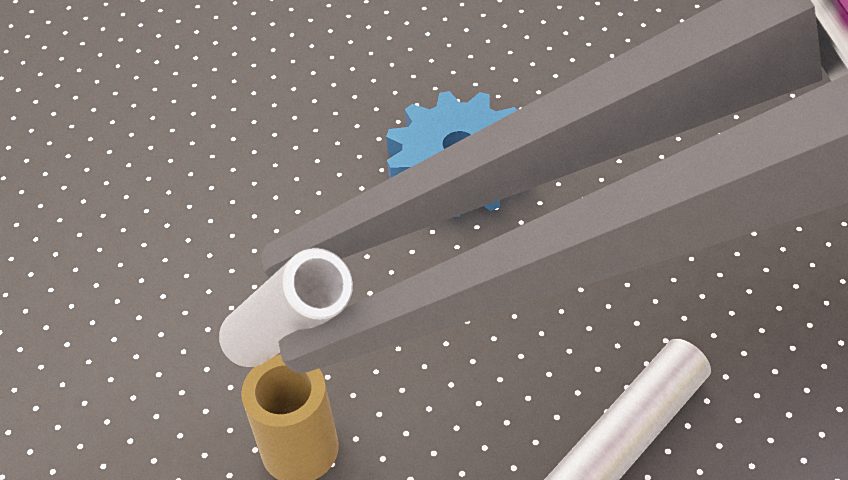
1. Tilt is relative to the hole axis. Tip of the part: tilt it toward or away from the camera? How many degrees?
Toward, 29°
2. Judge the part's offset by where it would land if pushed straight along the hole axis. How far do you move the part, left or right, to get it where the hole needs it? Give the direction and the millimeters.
4.5 mm right
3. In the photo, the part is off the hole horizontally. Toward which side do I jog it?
The right side
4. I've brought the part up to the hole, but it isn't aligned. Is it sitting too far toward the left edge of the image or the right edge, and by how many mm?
The left edge, 4.5 mm
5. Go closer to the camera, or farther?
Closer.
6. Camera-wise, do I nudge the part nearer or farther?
nearer
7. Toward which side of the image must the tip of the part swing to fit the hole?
Right
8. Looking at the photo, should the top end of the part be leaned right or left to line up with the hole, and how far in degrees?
Left, 16°
